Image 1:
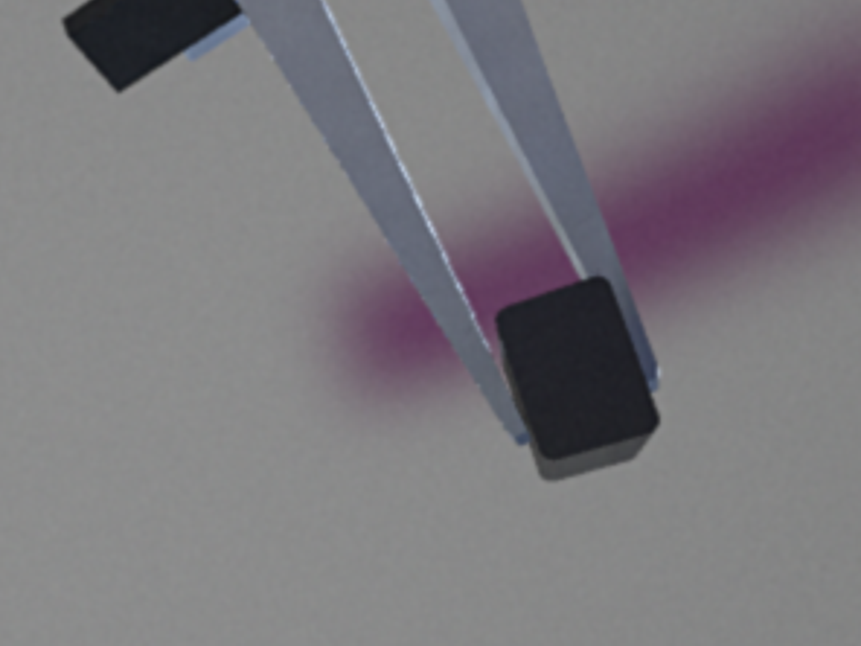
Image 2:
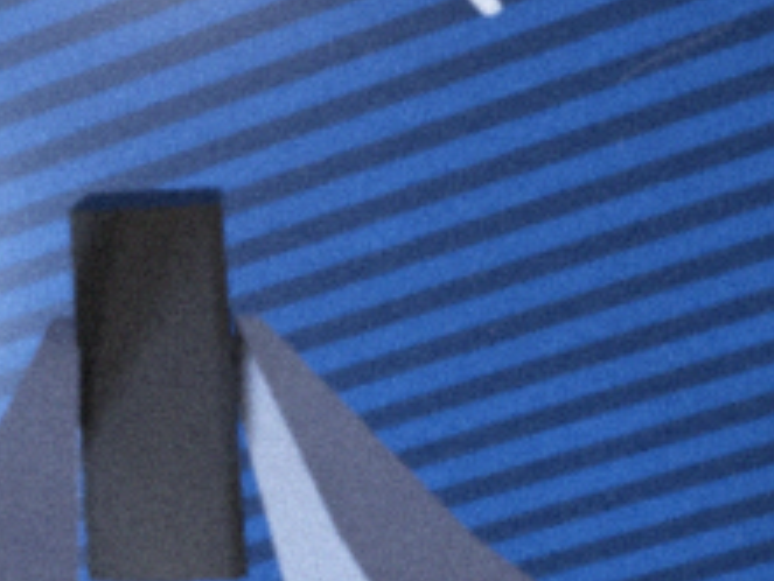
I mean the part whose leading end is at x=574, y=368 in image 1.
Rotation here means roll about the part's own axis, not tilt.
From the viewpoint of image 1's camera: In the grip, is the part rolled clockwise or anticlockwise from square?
Clockwise
